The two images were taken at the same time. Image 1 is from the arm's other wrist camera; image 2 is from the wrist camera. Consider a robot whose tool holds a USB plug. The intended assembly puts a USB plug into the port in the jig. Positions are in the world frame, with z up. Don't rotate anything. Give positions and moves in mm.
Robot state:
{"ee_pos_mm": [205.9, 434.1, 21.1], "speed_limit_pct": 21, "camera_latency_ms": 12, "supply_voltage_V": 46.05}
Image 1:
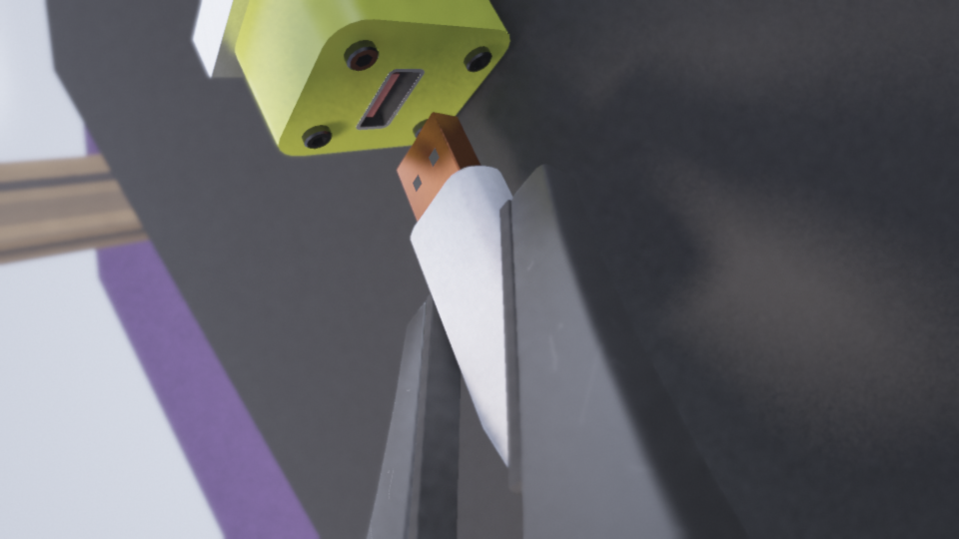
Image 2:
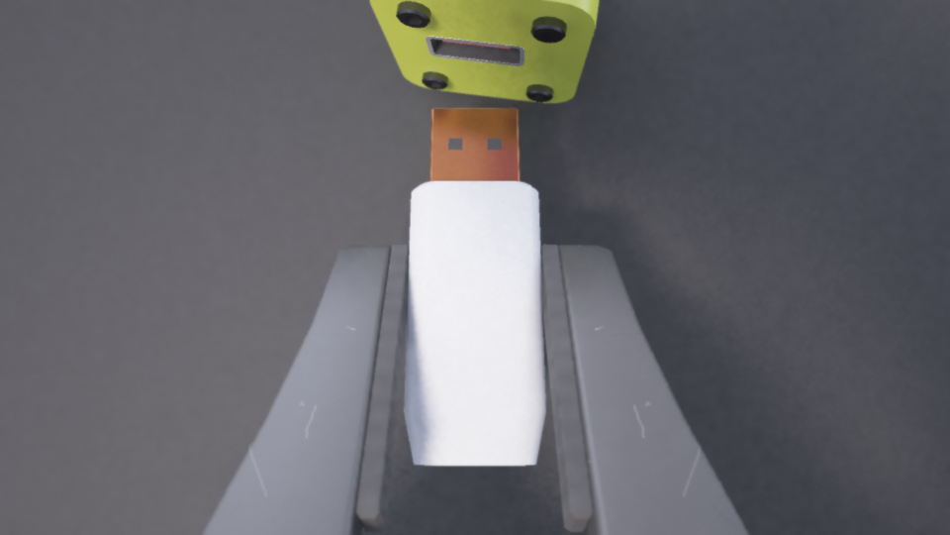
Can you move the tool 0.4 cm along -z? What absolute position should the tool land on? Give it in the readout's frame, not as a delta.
[205.9, 434.1, 17.1]
